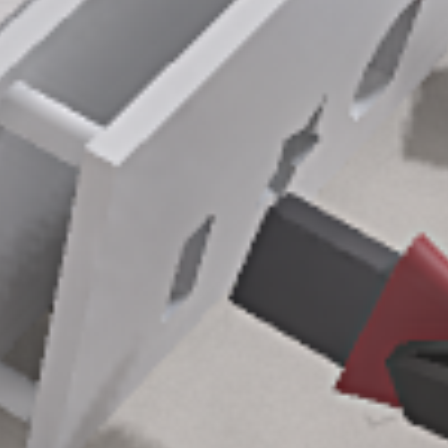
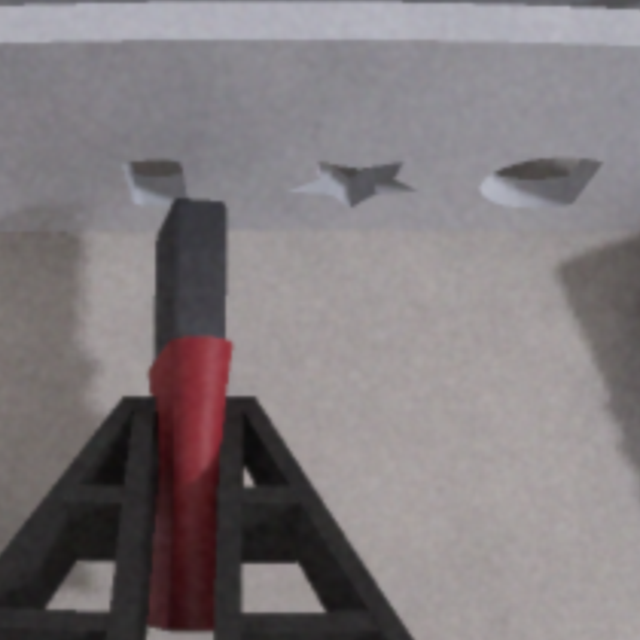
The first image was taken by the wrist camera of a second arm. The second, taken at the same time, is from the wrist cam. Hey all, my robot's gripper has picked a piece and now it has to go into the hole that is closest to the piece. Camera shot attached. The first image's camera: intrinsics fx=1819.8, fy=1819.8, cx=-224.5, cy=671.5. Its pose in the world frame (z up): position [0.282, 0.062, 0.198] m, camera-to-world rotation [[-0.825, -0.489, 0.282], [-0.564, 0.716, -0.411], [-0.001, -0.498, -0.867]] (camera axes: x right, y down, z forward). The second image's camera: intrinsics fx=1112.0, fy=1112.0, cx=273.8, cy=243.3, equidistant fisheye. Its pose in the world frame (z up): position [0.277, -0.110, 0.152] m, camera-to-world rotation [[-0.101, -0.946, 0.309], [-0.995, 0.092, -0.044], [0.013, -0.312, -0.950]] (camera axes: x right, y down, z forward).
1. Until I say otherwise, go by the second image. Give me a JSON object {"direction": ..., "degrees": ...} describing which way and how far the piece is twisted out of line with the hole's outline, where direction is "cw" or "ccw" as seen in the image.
{"direction": "cw", "degrees": 14}
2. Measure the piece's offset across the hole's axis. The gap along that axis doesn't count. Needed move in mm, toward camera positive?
-4.8 mm
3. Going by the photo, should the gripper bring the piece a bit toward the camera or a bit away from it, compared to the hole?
A bit away from the camera, 4.8 mm.
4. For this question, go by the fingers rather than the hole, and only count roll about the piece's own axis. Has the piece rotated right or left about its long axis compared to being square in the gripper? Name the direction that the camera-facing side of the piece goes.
right
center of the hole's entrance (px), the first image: (188, 268)
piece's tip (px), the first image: (257, 247)
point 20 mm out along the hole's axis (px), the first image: (322, 345)
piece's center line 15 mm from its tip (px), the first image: (360, 305)
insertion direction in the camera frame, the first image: [-0.77, -0.55, 0.32]
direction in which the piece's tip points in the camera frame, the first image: [-0.77, -0.56, 0.32]
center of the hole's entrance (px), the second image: (156, 184)
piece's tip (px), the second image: (190, 219)
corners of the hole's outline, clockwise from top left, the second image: (121, 160), (181, 160), (188, 205), (134, 205)
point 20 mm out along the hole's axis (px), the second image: (152, 336)
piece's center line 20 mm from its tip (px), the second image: (187, 380)
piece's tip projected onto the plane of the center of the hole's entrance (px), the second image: (191, 170)
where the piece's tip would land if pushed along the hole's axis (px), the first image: (215, 223)
